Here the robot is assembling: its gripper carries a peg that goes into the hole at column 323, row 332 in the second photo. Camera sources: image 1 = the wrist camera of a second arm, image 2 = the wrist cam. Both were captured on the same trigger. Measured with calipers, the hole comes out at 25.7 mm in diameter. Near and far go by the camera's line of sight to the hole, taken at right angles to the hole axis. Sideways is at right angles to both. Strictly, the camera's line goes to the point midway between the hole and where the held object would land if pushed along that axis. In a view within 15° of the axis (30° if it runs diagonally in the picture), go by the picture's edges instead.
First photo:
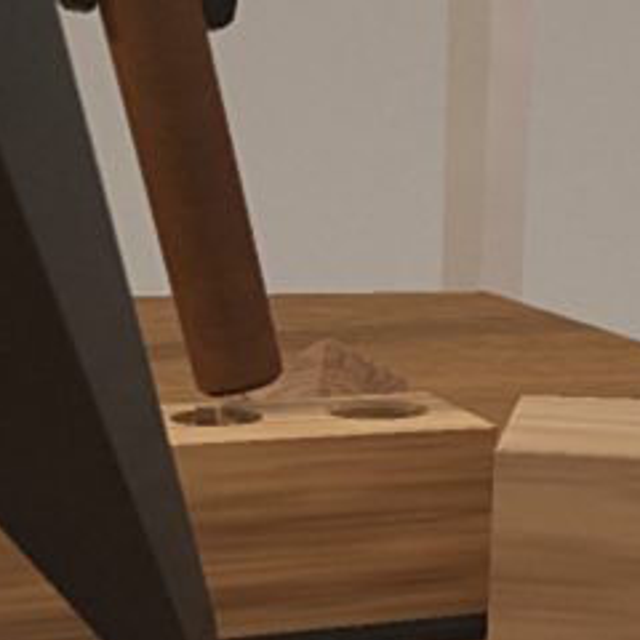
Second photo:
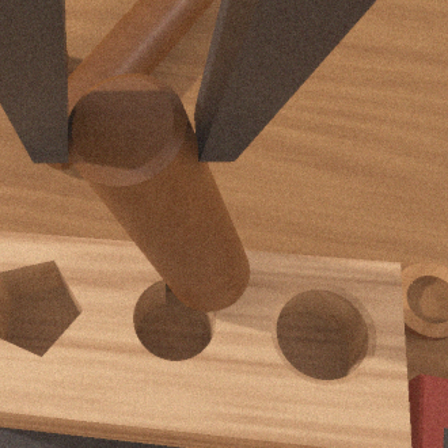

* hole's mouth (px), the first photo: (374,409)
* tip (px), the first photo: (241,385)
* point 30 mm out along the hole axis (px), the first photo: (375,291)
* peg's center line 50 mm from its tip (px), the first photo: (194,188)
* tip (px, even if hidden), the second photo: (209,273)
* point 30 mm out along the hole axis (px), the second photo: (344,307)
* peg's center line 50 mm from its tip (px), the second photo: (175,215)
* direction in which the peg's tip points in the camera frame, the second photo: [0.31, 0.43, 0.85]
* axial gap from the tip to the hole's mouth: 5.7 mm
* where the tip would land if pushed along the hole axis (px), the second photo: (208,278)
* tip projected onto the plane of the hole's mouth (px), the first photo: (242,407)
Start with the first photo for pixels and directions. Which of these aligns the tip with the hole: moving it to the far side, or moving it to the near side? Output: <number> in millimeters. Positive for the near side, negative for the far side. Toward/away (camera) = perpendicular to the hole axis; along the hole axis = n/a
+4.5
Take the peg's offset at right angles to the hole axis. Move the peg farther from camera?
No
